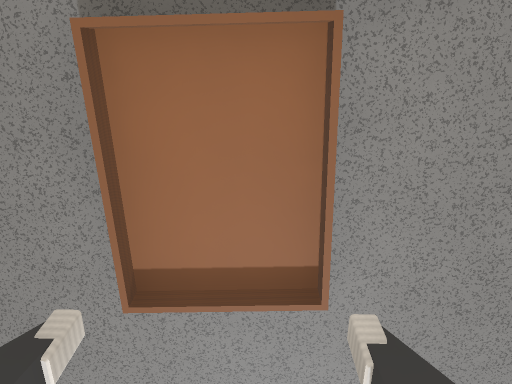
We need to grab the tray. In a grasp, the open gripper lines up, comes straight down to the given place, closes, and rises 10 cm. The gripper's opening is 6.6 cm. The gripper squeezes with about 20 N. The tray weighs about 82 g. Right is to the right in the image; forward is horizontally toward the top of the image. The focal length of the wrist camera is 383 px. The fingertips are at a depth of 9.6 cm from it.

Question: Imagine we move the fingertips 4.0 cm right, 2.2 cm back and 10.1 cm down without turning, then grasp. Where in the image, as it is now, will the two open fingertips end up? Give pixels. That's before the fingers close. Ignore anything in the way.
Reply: (252, 225) and (380, 227)

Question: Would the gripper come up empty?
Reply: Yes.
